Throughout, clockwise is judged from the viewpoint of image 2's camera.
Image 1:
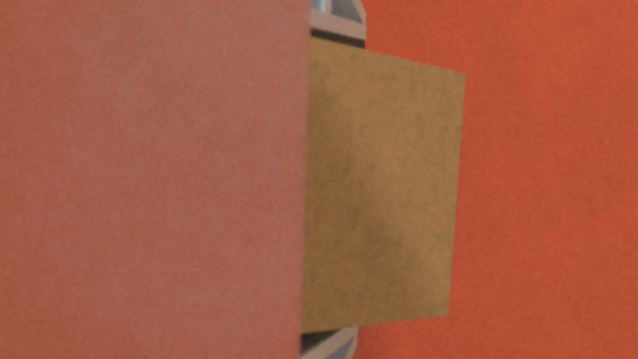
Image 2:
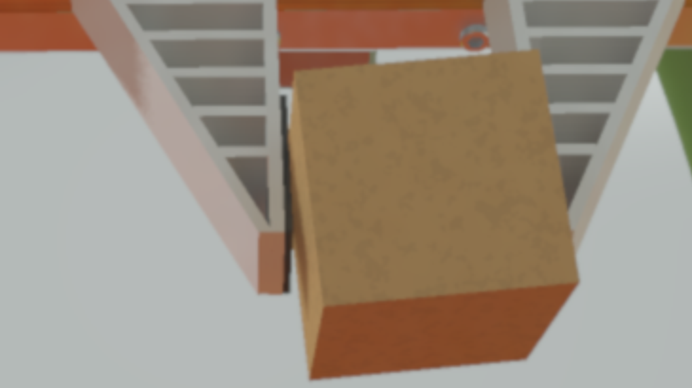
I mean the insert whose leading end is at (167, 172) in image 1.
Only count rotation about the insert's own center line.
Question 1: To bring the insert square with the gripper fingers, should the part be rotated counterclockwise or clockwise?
clockwise
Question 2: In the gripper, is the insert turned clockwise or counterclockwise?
counterclockwise
